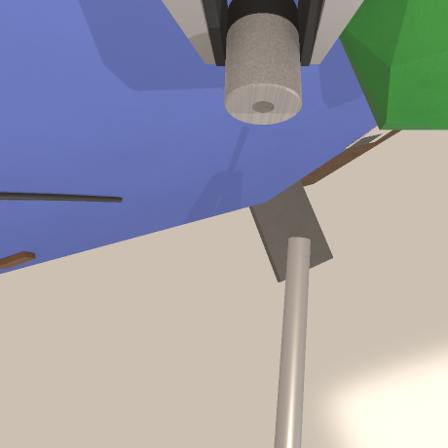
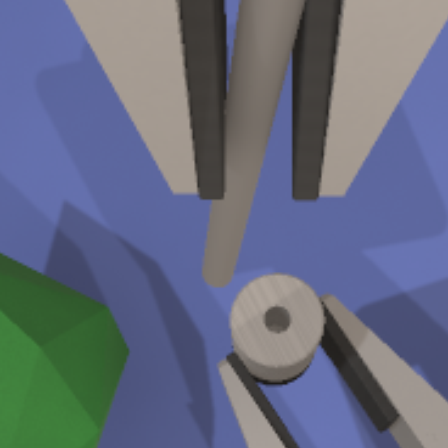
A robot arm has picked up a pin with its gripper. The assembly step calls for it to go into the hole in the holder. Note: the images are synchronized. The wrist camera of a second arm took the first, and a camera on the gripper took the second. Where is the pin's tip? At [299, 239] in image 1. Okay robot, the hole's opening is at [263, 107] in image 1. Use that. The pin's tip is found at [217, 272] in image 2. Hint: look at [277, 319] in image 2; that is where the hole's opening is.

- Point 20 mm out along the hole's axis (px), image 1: [263, 196]
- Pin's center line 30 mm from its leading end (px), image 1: [289, 409]
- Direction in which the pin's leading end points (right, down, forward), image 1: [0.10, -0.93, 0.36]
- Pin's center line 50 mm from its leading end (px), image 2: [250, 106]
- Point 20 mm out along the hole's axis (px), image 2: [281, 291]
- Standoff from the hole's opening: 27.6 mm
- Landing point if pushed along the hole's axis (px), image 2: [224, 313]
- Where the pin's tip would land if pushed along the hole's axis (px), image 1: [294, 120]
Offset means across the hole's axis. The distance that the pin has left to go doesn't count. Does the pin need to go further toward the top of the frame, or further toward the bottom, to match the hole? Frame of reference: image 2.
Further toward the bottom
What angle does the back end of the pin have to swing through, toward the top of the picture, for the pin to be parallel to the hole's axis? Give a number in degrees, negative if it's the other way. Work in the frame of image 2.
-1.7
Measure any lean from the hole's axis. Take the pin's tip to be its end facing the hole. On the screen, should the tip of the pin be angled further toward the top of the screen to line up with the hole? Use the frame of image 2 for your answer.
Yes
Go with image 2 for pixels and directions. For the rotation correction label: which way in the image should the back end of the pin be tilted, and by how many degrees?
Left, 5.7°
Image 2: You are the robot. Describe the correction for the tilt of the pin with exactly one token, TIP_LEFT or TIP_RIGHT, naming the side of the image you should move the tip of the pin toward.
TIP_RIGHT
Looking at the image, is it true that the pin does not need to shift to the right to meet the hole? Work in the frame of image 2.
No
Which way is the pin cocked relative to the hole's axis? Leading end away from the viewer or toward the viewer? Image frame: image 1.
Away
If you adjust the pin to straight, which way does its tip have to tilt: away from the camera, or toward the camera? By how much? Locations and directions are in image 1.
Toward the camera, 2.0 degrees
